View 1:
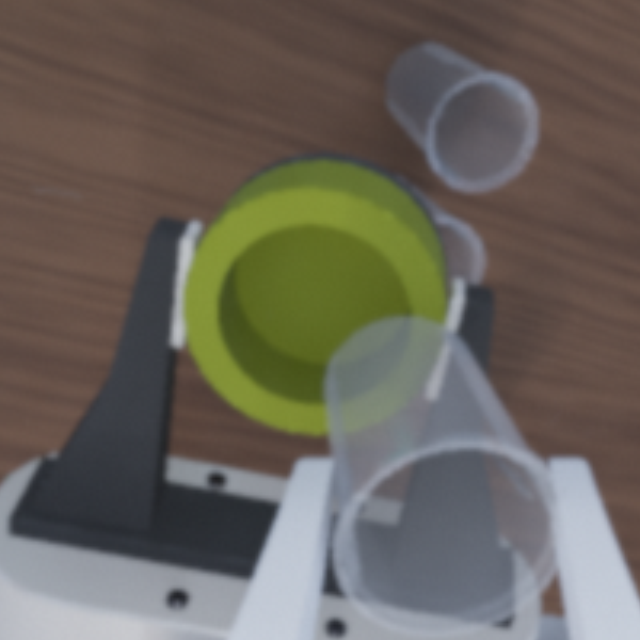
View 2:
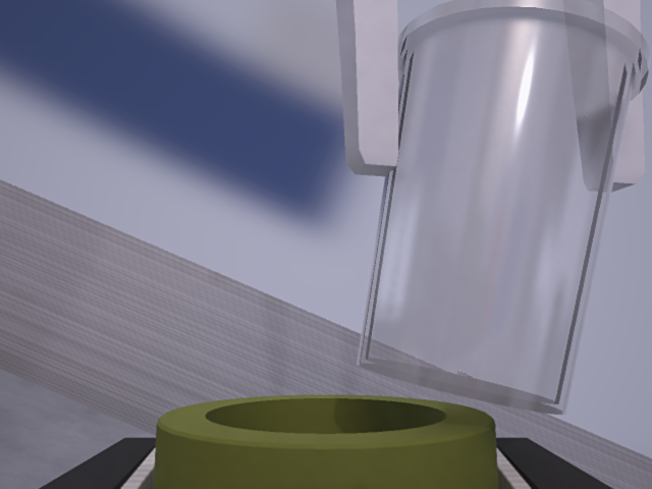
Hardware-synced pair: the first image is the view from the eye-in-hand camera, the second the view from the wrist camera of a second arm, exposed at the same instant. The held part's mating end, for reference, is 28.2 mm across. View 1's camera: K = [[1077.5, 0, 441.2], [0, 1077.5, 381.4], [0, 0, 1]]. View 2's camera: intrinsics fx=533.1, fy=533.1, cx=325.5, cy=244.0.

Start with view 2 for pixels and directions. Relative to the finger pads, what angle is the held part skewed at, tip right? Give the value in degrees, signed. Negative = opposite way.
-11
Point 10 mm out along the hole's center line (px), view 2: (326,344)
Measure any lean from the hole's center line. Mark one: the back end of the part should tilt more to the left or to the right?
left
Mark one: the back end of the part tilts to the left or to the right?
right
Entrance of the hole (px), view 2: (326,412)
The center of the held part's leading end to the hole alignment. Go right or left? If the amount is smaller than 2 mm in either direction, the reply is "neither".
Left
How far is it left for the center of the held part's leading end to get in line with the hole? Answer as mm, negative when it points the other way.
18.8
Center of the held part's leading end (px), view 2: (456,386)
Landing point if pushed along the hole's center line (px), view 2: (457,420)
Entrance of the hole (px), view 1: (314,318)
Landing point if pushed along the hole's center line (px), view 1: (401,374)
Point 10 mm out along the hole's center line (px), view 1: (308,339)
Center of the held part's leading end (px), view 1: (400,385)
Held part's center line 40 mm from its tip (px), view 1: (443,512)
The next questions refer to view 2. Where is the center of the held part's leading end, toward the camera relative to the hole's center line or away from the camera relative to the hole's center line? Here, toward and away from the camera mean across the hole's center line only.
Toward
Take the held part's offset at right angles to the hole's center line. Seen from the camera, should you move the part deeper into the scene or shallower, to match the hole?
Deeper
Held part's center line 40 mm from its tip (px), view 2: (503,115)
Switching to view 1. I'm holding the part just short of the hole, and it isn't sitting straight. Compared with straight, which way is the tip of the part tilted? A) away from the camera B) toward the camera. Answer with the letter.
B
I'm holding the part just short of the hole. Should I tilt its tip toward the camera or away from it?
Away from the camera.
